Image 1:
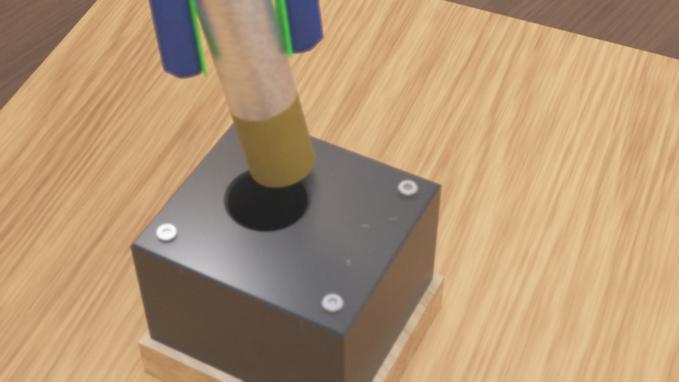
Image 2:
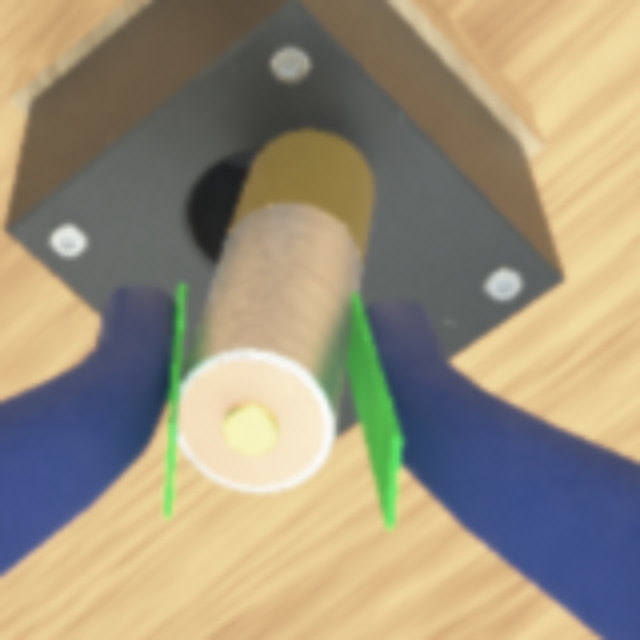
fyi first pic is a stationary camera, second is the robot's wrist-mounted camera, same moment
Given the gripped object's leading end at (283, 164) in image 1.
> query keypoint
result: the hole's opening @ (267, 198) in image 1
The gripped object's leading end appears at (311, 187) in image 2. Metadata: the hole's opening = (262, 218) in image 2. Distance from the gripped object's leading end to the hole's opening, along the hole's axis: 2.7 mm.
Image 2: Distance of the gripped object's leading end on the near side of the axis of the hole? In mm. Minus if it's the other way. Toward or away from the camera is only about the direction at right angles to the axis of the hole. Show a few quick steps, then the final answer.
Image 2: tip at (311, 187), hole at (262, 218)
Image 1: tip at (283, 164), hole at (267, 198)
Let g be the gap along the axis, d the offset away from image 2's camera, and s the offset to the right in image 2
s ≈ 5.9 mm
In image 2 it looks -3.3 mm out along the axis: 0.52 g + 0.85 d - 0.02 s = -3.3
In image 1 it looks 7.0 mm out along the axis: 0.67 g - 0.7 d + 0.24 s = 7.0
Solving: g = 2.7 mm, d = -5.4 mm
=> 5.4
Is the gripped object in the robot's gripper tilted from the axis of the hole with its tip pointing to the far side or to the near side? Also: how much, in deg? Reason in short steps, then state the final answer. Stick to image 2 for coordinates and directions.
Tip at (311, 187)
50 mm back along its center line: (251, 424)
If it were straight, that would be at (338, 474)
The difference has a component of 49.0 px to the near side
At about 9.1 px/mm, that's 49.0 / 9.1 = 5.4 mm
Its rear end leans asin(5.4 / 50) = 6° that way, so its tip points to the far side
=> 6° to the far side
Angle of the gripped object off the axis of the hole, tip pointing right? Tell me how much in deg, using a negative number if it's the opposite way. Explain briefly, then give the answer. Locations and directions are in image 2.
Tip at (311, 187)
50 mm back along its center line: (251, 424)
If it were straight, that would be at (338, 474)
The difference has a component of 82.8 px left
At about 11.47 px/mm, that's 82.8 / 11.47 = 7.2 mm
Its rear end leans asin(7.2 / 50) = 8° that way, so its tip points right
=> 8
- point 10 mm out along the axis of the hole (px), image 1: (265, 165)
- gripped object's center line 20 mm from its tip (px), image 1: (261, 94)
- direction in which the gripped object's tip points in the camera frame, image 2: [0.16, -0.38, 0.91]
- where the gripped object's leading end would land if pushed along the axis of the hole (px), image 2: (310, 175)
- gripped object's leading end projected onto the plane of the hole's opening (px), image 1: (283, 172)
